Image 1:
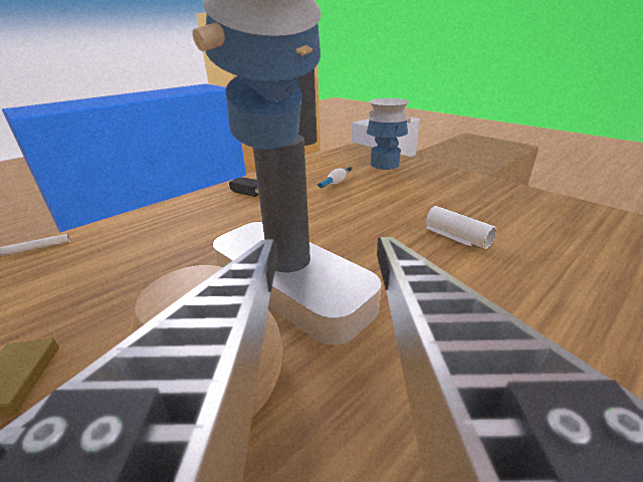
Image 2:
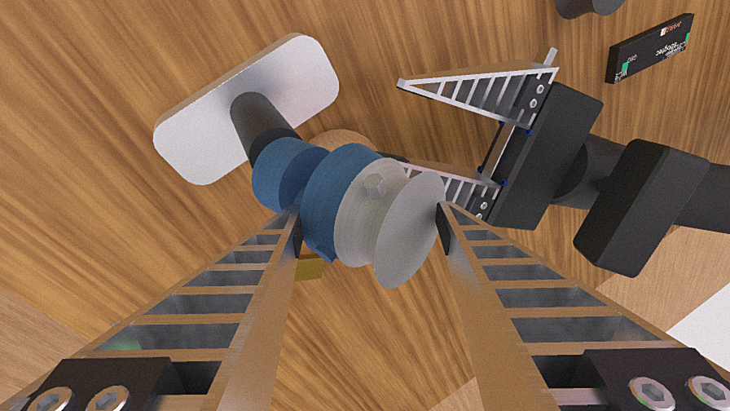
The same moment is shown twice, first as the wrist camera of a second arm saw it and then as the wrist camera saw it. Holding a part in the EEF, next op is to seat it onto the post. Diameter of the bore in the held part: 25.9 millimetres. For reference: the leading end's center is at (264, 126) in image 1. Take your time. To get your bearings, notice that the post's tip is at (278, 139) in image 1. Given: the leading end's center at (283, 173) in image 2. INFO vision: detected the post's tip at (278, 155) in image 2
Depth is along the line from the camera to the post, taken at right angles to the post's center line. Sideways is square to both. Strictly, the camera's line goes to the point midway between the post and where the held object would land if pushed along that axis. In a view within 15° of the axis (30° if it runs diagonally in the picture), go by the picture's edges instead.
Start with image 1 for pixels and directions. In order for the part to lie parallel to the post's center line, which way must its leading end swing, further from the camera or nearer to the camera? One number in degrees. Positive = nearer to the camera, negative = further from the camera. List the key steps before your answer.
If it were straight, the part would be seen about 77° from end-on
It's seen about 52° from end-on
Its back end leans 77 - 52 = 25° nearer to the camera, so its leading end points further from the camera
Answer: 25
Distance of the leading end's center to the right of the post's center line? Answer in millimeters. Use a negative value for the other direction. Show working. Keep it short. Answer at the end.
Leading end at (264, 126), post at (278, 139)
Gap along the axis ≈ 6.6 mm
Pushed straight on, it lands at (266, 141)
Its miss has a component of 12.1 px to the left
Scale that way ≈ 2.2 px/mm
Offset = 12.1 / 2.2 = 5.5 mm
Answer: -5.5
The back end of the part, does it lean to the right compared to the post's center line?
yes
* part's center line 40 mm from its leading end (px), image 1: (263, 32)
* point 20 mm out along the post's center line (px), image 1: (274, 93)
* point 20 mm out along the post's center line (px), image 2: (290, 174)
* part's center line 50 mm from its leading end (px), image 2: (378, 215)
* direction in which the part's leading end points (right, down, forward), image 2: [-0.76, -0.33, 0.56]
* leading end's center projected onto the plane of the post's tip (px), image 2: (279, 167)
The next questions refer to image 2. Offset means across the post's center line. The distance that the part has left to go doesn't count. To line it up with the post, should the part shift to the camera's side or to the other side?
the camera's side
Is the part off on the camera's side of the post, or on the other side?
the other side
